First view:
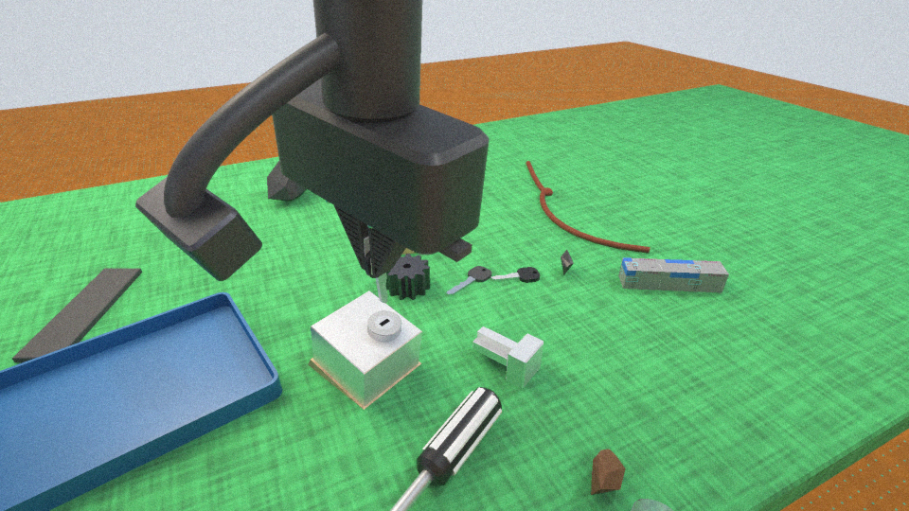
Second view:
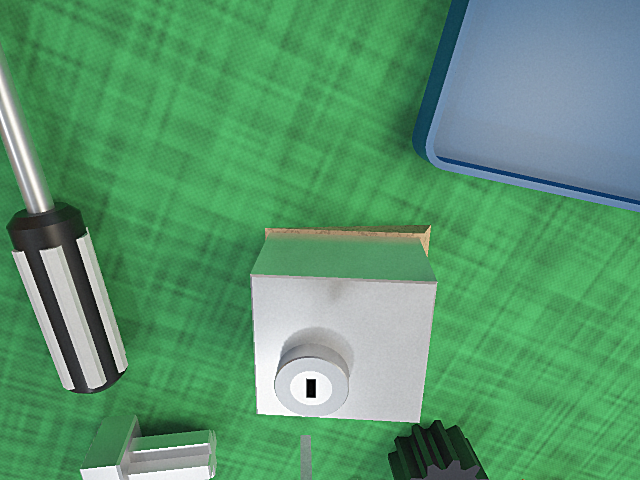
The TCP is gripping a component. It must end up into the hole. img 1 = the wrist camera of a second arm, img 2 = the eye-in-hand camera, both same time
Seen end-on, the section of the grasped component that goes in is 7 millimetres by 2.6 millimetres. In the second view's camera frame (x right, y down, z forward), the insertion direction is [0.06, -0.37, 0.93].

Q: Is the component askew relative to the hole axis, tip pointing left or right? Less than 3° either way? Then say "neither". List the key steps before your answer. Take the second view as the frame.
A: Tip at (305, 438)
10 mm back along its center line: (306, 466)
If it were straight, that would be at (302, 470)
The difference has a component of 3.7 px right
At about 4.05 px/mm, that's 3.7 / 4.05 = 0.9 mm
Its tail end leans asin(0.9 / 10) = 5° that way, so its tip points left
=> Left

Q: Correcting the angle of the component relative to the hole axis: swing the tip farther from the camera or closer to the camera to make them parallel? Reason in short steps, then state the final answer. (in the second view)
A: If it were straight, the component would be seen about 46° from end-on
It's seen about 40° from end-on
Its tail end leans 46 - 40 = 6° closer to the camera, so its tip points farther from the camera
=> Closer

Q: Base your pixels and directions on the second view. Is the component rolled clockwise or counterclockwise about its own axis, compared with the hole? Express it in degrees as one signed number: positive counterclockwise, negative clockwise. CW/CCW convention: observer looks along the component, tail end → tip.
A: +1
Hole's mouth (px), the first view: (384, 322)
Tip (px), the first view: (385, 301)
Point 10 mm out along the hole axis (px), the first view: (385, 312)
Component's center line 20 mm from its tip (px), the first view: (381, 279)
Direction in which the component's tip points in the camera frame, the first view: [0.03, 0.76, 0.65]
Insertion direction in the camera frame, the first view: [-0.11, 0.77, 0.63]
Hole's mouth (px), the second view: (311, 388)
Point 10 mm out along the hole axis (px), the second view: (308, 411)
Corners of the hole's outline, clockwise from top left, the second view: (306, 378), (316, 378), (316, 398), (305, 397)
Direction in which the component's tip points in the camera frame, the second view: [-0.04, -0.27, 0.96]
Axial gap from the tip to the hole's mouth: 20.1 mm
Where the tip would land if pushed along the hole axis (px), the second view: (311, 387)
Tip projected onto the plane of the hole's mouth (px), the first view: (384, 322)
